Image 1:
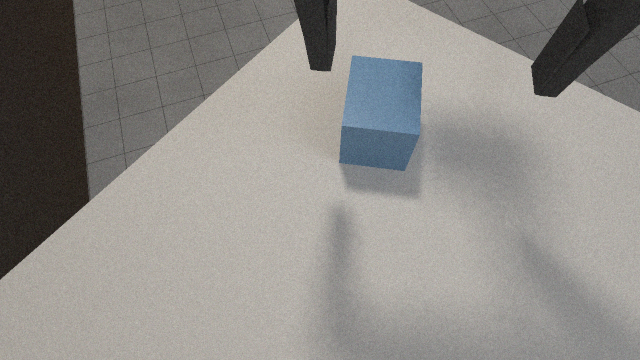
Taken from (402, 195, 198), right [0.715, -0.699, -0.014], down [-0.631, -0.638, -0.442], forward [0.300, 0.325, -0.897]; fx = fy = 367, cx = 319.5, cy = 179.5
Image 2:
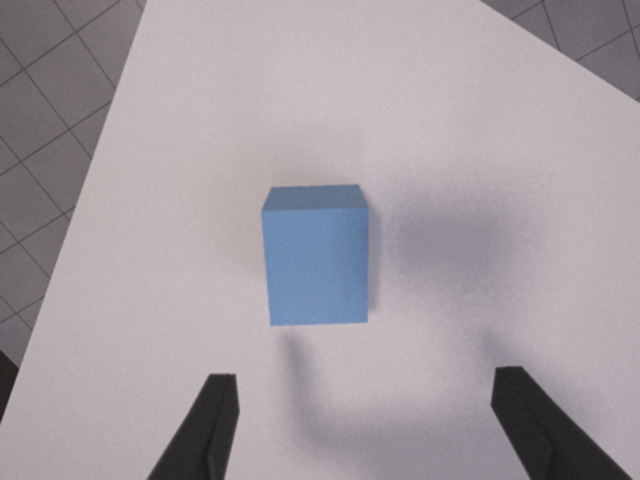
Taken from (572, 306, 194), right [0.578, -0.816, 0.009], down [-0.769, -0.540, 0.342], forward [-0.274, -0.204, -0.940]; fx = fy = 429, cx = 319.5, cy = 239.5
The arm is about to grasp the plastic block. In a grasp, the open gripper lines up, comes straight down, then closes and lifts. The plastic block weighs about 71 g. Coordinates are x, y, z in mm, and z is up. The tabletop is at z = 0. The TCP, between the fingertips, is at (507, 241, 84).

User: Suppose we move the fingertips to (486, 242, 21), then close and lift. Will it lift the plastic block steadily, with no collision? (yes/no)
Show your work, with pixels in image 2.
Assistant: Open fingertips: (235, 331) and (407, 326)
Their height above the table: 21 mm
Way in: clear.
Between the pads: nothing. They close 6 mm to the side of it.
Answer: no

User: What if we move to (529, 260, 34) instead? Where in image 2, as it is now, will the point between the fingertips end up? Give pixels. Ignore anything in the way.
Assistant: (348, 249)

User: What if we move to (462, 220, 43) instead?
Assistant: (332, 418)

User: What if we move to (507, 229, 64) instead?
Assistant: (387, 370)
